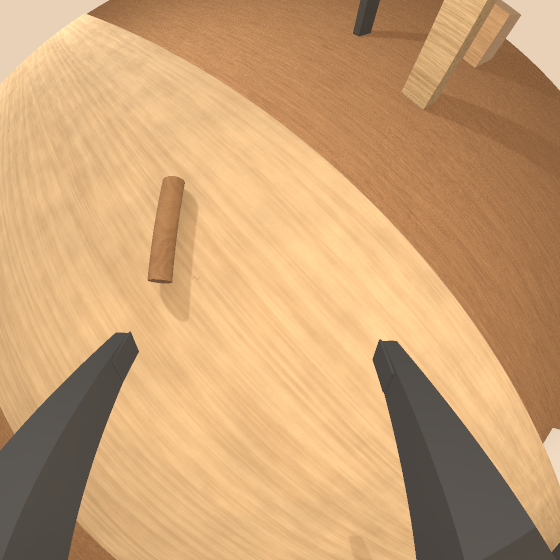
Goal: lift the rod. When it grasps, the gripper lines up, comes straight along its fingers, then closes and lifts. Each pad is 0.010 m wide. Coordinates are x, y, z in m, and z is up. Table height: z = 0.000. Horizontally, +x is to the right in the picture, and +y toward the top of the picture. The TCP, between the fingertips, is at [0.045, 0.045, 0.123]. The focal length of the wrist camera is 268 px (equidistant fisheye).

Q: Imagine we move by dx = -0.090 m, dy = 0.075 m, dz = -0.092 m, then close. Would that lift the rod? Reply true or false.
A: false
